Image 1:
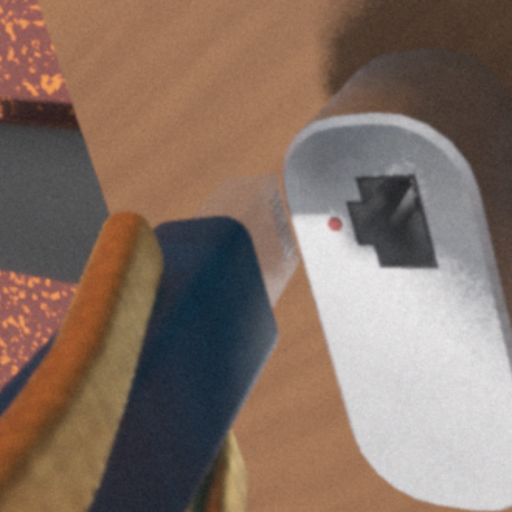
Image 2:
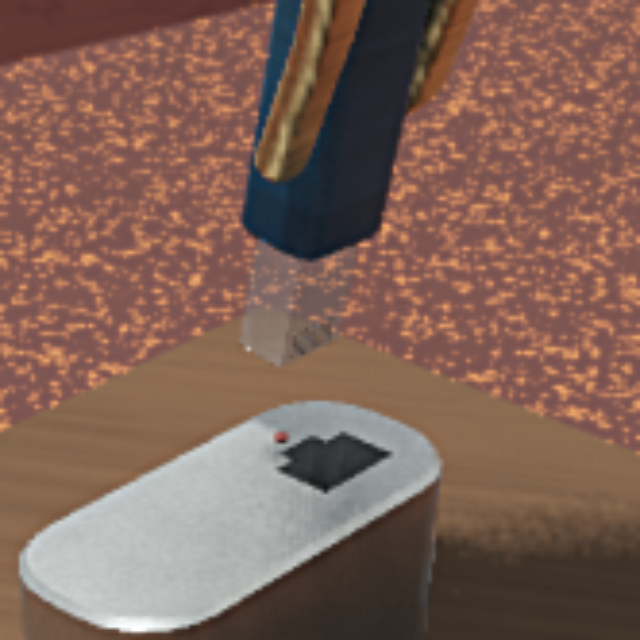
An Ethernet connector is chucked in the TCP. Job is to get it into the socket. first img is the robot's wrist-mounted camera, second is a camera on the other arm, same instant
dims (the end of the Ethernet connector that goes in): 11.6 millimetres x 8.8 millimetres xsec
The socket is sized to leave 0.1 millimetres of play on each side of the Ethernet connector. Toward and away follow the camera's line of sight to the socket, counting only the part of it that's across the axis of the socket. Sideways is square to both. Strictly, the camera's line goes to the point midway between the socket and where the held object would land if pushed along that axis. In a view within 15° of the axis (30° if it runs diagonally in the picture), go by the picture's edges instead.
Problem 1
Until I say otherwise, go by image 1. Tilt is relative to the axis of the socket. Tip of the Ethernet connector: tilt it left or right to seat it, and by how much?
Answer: Right by 4°

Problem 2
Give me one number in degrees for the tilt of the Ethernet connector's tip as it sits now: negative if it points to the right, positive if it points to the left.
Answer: +4°

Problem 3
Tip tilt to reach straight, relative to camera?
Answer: 7° toward the camera.
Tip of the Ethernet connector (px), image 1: [263, 219]
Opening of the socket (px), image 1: [396, 222]
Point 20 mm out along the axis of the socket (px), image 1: [337, 319]
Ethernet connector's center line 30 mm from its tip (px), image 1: [151, 373]
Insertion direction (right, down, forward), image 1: [0.44, -0.32, 0.84]
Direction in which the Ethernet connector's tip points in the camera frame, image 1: [0.33, -0.26, 0.91]
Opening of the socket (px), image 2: [334, 462]
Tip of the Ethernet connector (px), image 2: [289, 343]
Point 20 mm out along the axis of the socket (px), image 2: [343, 306]
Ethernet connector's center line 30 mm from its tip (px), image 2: [333, 106]
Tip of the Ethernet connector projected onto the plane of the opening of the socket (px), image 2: [286, 411]
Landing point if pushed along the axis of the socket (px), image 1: [294, 183]

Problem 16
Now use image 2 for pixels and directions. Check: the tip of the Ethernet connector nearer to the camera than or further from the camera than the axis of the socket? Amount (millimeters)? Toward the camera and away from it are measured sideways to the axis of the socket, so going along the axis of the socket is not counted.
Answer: Further, 12.5 mm

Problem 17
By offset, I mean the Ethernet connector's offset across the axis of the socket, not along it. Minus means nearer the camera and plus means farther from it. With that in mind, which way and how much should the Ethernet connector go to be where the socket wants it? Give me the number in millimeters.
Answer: -12.5 mm
